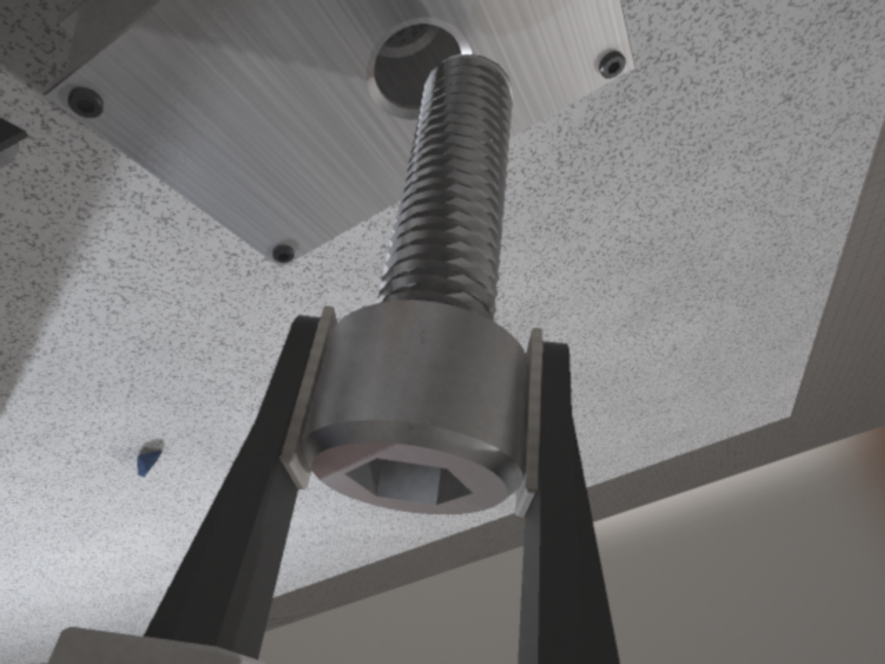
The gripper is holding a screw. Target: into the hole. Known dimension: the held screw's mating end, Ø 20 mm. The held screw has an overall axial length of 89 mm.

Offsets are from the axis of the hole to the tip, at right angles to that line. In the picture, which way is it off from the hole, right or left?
right
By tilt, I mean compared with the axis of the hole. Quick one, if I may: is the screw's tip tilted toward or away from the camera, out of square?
Away
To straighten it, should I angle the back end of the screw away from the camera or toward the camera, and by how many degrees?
Away from the camera, 8 degrees
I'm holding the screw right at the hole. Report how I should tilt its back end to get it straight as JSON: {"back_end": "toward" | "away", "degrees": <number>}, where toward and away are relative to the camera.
{"back_end": "away", "degrees": 8}
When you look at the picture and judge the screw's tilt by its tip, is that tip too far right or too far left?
The tip is too far right.
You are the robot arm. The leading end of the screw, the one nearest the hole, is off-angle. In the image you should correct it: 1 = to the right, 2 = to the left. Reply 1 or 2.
2
